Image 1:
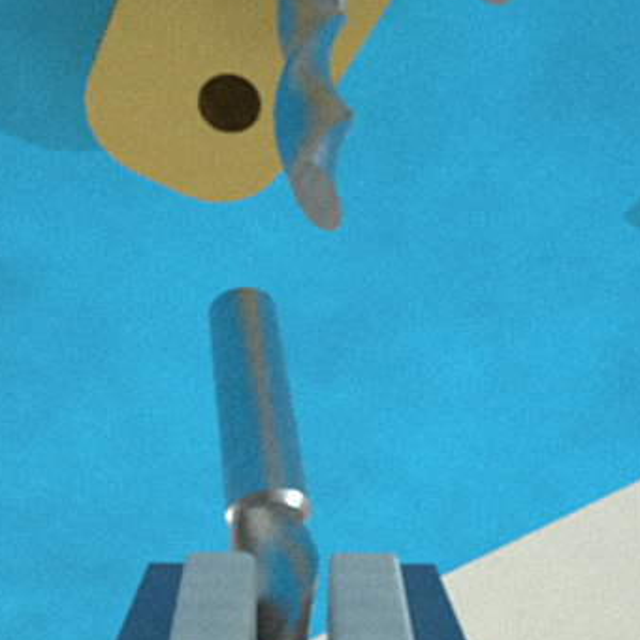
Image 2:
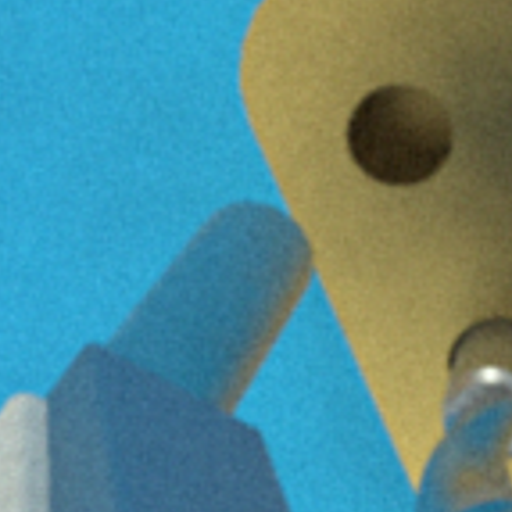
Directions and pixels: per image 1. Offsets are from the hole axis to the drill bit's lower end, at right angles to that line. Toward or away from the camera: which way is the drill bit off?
Away from the camera
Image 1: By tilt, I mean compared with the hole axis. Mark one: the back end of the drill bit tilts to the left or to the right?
right
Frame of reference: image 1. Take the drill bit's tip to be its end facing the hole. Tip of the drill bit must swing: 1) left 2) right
2
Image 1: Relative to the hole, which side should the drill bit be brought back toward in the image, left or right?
Left
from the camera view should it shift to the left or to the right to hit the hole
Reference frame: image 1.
to the left
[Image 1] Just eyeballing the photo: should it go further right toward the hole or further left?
It should go further left.
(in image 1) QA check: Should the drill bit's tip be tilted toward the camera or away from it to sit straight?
The tip should be tilted 2.7° toward the camera.
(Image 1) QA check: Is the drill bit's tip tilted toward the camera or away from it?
The tip is tilted 2.7° away from the camera.
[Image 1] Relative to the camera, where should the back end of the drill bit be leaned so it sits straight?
Away from the camera
